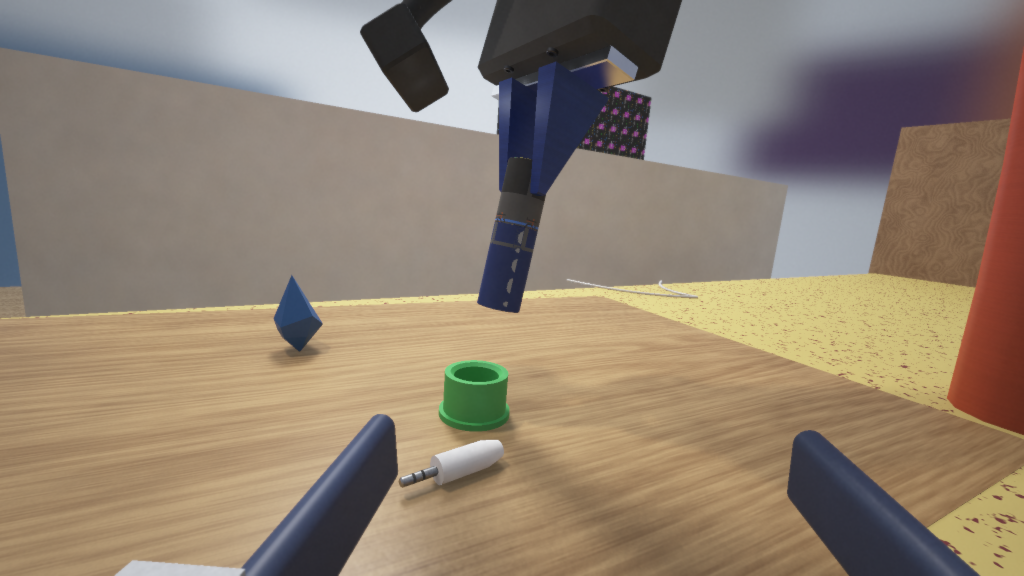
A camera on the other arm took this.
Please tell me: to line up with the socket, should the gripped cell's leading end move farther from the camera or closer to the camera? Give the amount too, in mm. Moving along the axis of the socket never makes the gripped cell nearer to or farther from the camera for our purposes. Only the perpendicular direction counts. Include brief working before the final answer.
Tip at [498, 307], socket at [476, 371]
Gap along the axis ≈ 30.8 mm
Pushed straight in, it lands at [493, 368]
Its miss has a component of 4.1 px farther from the camera
Scale that way ≈ 0.77 px/mm
Offset = 4.1 / 0.77 = 5.3 mm
=> Closer, 5.3 mm
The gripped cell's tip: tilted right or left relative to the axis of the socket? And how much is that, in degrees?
Left, 9 degrees
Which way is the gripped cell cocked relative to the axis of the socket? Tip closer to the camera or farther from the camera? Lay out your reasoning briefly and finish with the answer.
If it were straight, the gripped cell would be seen about 76° from end-on
It's seen about 83° from end-on
Its top leans 83 - 76 = 7° farther from the camera, so its tip points closer to the camera
=> Closer
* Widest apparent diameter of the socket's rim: 45 px
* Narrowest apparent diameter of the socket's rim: 17 px
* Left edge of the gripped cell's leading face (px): [476, 303]
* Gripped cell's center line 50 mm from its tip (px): [521, 205]
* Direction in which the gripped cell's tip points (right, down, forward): [-0.22, 0.97, 0.06]
